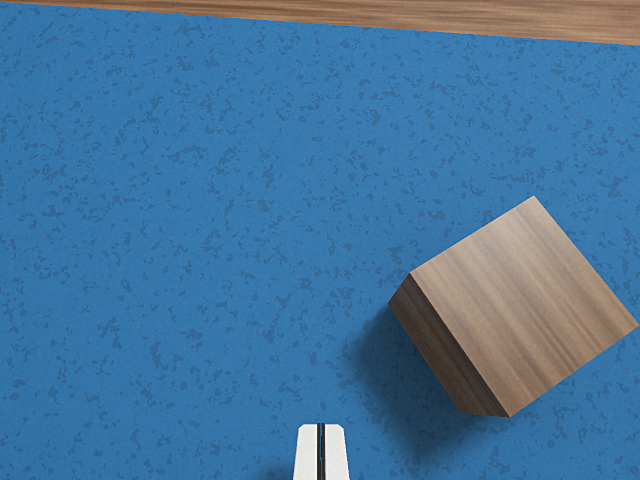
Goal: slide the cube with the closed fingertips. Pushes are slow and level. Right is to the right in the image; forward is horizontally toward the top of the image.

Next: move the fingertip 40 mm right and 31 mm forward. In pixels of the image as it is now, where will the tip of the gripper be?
(462, 314)

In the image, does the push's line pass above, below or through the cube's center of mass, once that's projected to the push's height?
Above it

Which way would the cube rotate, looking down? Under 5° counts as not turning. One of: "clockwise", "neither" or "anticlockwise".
clockwise
